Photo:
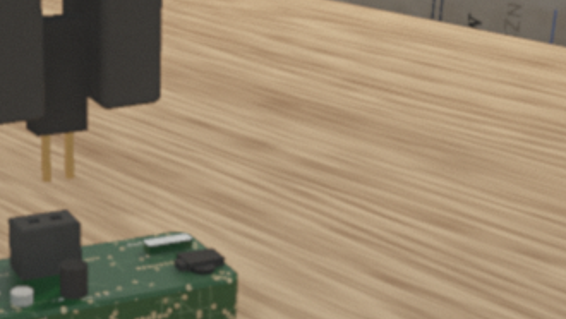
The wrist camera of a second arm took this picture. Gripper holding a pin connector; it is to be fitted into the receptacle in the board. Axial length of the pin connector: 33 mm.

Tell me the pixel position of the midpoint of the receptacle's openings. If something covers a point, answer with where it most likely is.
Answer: [44, 219]
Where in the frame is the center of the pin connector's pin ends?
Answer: [58, 179]
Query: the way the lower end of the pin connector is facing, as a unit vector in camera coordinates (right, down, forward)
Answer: [0.01, 0.94, 0.35]
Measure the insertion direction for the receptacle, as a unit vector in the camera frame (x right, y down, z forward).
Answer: [0.01, 0.92, 0.39]
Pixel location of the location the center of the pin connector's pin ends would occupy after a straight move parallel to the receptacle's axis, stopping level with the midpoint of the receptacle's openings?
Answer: [59, 221]
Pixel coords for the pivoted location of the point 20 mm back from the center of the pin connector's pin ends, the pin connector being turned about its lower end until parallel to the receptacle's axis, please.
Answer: [56, 84]
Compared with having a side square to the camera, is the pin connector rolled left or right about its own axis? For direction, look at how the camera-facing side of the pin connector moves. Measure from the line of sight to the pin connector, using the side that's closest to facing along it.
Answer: Right
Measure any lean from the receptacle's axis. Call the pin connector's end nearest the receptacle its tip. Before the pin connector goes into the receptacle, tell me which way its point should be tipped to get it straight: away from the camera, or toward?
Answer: Away
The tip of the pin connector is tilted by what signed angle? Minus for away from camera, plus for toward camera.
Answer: +3°
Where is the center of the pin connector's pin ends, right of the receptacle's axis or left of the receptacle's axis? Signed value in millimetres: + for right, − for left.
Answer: 3.0
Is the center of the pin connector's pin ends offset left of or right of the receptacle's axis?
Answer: Right
